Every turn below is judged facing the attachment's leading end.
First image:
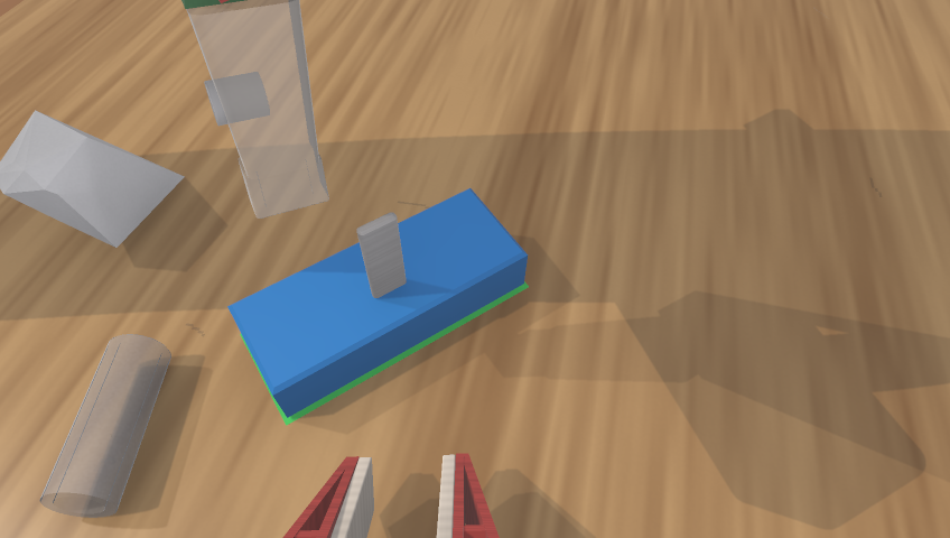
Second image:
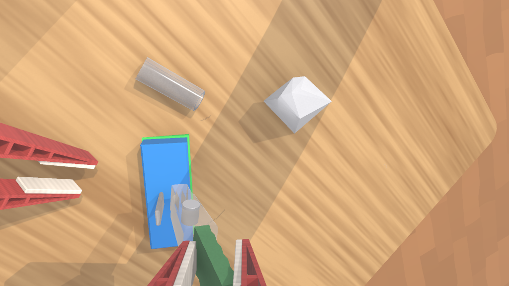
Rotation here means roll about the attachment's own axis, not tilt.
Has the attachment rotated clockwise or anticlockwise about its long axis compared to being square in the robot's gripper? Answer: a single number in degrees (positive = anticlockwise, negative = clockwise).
10
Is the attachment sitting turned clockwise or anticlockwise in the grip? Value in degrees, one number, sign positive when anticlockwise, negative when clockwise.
10
